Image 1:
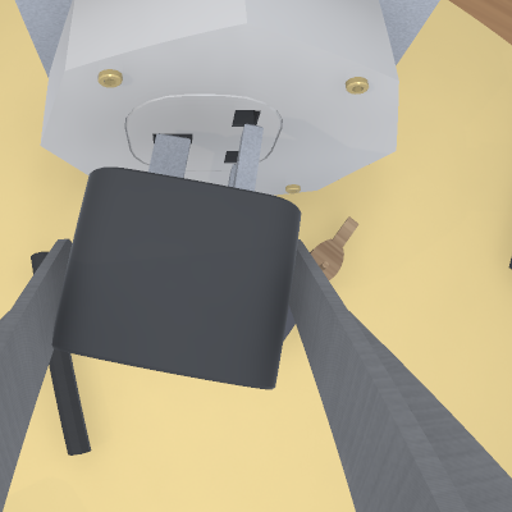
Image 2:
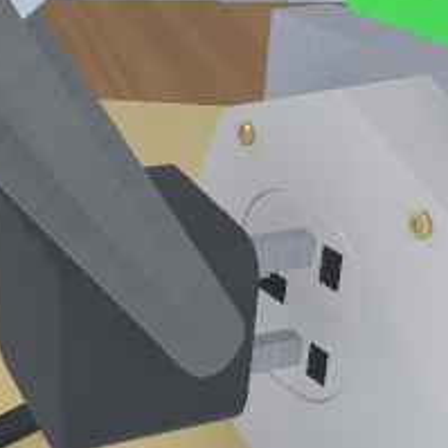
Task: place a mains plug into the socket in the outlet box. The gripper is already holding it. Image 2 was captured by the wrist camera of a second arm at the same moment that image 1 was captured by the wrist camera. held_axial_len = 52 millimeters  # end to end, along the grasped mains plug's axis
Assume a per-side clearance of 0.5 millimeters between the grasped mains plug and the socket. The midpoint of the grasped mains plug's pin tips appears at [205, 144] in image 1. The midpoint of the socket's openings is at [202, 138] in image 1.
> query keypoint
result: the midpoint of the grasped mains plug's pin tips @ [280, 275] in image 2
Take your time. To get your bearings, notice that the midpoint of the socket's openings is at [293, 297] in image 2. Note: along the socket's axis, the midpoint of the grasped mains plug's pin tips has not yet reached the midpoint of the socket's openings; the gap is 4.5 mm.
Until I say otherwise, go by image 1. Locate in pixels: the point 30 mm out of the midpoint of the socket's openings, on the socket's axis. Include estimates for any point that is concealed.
[204, 255]
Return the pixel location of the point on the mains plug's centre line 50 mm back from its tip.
[165, 358]
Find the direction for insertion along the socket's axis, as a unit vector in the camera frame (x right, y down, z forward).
[0.00, -0.98, 0.19]
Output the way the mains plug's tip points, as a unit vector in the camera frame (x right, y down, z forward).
[0.18, -0.97, 0.18]
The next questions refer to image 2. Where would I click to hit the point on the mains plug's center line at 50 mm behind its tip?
[36, 315]
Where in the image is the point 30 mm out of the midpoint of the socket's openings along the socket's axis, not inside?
[171, 333]
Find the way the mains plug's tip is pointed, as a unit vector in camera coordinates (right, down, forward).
[0.89, -0.18, 0.42]
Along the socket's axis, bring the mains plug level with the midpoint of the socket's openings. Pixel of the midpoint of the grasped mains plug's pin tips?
[297, 271]
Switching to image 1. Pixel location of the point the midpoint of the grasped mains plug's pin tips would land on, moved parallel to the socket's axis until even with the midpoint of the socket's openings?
[205, 127]
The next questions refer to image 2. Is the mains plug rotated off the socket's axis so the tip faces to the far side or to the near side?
Near side
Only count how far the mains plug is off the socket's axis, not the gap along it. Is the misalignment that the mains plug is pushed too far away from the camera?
No
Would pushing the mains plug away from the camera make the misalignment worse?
No
